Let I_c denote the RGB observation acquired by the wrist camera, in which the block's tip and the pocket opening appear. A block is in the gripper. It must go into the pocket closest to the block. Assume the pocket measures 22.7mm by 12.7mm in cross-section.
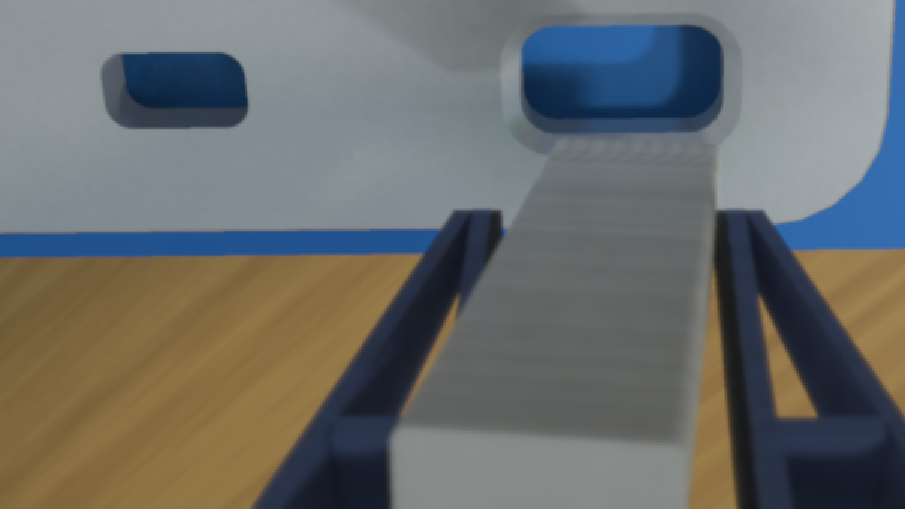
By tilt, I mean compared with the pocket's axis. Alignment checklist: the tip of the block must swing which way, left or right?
left

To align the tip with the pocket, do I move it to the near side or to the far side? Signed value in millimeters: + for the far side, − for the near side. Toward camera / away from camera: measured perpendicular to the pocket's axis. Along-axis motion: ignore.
-3.6

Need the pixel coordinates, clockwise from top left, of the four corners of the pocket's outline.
(516, 32), (726, 29), (723, 138), (520, 140)

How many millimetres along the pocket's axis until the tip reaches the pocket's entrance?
15.4 mm

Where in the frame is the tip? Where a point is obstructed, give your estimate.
(637, 172)

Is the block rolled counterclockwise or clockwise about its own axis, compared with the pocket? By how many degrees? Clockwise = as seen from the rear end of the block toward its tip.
clockwise, 1 degree

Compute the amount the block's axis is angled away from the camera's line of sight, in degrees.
18 degrees

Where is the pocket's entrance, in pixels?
(621, 86)

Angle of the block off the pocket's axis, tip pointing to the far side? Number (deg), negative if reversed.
6

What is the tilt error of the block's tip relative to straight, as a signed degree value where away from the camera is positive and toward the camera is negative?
+6°

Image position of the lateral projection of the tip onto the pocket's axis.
(623, 139)

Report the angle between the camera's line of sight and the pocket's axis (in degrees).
20 degrees

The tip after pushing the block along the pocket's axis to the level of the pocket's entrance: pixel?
(634, 116)
